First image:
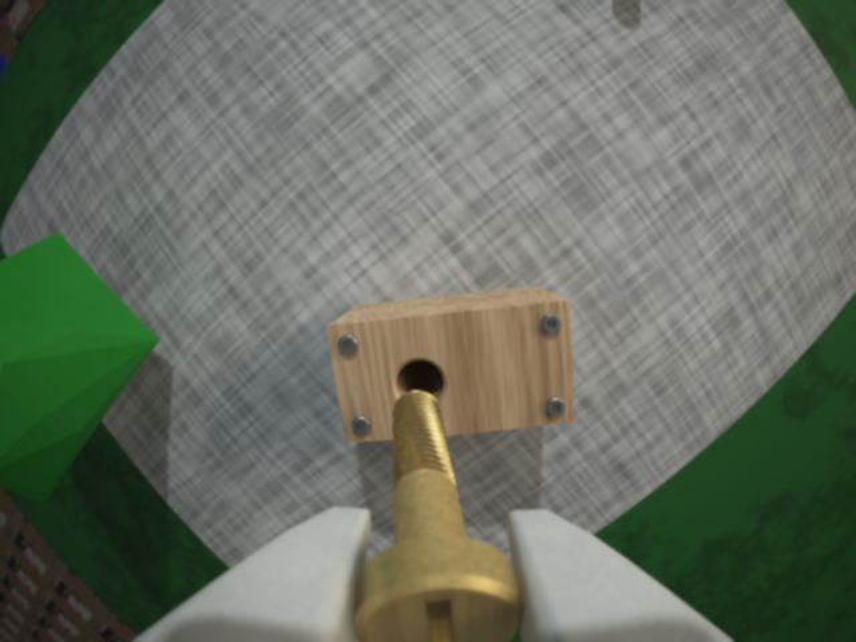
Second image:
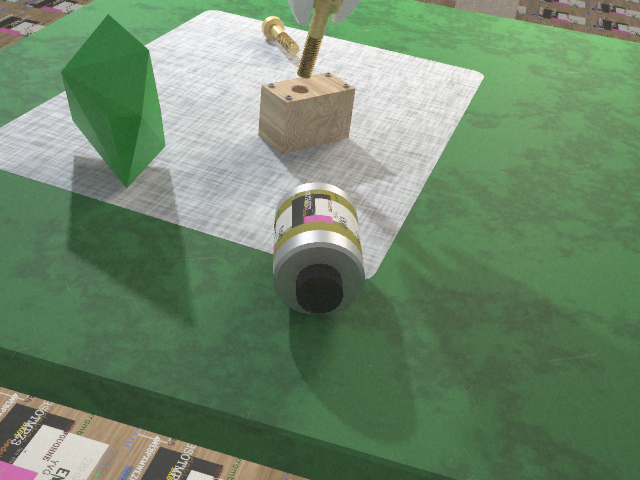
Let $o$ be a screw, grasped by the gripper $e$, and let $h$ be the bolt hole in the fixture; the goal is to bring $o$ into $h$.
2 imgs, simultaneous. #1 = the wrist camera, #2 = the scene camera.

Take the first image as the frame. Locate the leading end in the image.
[416, 410]
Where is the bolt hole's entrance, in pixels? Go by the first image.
[419, 384]
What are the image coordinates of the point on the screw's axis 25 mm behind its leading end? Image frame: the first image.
[422, 470]
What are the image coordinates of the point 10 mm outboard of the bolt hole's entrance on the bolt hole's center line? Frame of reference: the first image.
[416, 396]
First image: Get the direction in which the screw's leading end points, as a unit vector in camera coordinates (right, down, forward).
[-0.10, -0.30, 0.95]
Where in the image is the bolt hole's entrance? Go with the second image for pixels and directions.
[300, 89]
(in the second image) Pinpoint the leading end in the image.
[303, 75]
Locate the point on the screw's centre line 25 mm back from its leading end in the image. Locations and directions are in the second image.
[312, 44]
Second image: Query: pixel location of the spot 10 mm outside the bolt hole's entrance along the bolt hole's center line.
[301, 76]
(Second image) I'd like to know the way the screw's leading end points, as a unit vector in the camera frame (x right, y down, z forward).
[-0.28, 0.76, 0.59]
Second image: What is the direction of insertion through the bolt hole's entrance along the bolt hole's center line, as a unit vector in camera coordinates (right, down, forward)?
[-0.10, 0.82, 0.57]
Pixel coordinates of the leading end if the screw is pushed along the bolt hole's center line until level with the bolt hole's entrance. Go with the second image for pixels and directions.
[302, 90]
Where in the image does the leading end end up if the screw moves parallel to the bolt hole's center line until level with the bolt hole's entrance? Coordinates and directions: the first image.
[420, 394]
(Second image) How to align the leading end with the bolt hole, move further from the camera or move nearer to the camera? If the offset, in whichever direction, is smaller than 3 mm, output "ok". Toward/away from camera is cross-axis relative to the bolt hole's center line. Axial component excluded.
ok
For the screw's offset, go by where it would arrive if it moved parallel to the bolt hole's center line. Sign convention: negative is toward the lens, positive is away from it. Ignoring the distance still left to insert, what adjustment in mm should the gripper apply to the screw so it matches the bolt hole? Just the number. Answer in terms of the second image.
2.4
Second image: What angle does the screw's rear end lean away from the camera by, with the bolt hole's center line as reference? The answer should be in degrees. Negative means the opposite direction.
-3.0
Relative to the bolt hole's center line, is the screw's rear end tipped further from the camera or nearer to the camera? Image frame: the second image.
Nearer
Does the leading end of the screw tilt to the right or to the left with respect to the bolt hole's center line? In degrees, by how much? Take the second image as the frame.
10.1 degrees left
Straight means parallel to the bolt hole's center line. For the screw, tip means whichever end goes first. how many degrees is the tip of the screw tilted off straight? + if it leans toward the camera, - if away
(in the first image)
+6.0°
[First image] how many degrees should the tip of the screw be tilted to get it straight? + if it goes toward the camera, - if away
-6.0°
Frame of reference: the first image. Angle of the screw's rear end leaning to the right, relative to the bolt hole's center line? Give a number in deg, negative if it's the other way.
8.7
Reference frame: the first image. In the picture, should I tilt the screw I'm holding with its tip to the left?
No
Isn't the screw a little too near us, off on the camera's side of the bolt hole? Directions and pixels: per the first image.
No
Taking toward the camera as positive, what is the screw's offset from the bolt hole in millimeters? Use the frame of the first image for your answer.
-2.7 mm
